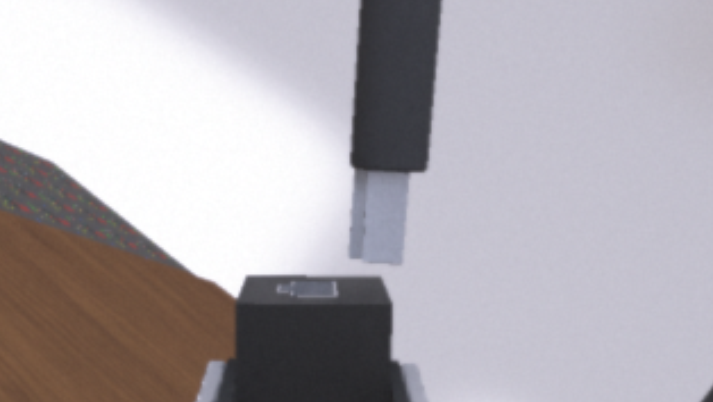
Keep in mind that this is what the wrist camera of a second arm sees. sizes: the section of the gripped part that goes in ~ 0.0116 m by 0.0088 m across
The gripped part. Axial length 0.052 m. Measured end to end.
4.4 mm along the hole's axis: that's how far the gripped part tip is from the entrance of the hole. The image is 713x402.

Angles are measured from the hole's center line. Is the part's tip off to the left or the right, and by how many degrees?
The left, 3°

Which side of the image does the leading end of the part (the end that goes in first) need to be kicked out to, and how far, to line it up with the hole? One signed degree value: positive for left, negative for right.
-3°

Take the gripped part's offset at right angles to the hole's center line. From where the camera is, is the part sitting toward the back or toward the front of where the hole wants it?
back

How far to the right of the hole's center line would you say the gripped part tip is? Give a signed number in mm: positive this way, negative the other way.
+11.2

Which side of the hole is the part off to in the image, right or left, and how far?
Right, 11.2 mm

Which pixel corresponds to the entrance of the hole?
x=313, y=288

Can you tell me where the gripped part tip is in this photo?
x=380, y=258

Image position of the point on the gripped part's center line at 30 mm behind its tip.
x=394, y=74

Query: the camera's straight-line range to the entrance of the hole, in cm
15.5 cm

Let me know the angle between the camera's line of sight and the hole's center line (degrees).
79°

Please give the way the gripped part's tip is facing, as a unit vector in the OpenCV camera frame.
[-0.05, 0.97, 0.25]

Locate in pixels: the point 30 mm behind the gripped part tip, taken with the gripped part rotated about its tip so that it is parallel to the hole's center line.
x=386, y=73

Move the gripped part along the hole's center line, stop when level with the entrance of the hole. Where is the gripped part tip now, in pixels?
x=380, y=284

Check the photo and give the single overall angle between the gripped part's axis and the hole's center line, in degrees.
3°
